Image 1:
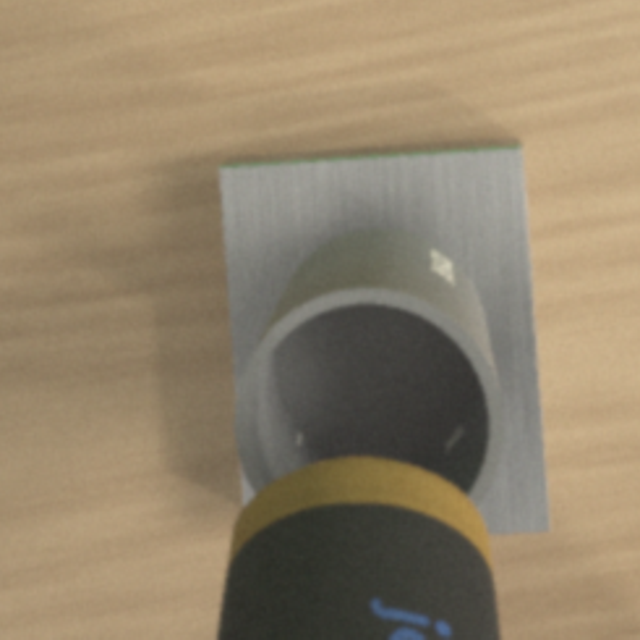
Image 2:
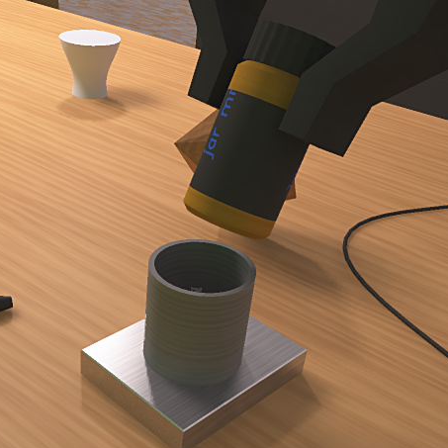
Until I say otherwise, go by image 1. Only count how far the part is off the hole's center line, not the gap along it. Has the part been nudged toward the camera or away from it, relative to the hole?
Away from it
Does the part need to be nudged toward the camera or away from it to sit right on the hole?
Toward it
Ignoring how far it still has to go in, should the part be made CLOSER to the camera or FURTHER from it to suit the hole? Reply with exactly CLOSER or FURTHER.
CLOSER
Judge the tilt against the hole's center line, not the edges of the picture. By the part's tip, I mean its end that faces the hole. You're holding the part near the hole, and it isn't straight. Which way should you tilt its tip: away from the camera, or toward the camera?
away
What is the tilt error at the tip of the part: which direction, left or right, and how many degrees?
Left, 5.3°
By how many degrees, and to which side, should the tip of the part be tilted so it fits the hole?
5.3° to the right
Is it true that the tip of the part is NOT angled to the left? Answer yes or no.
no
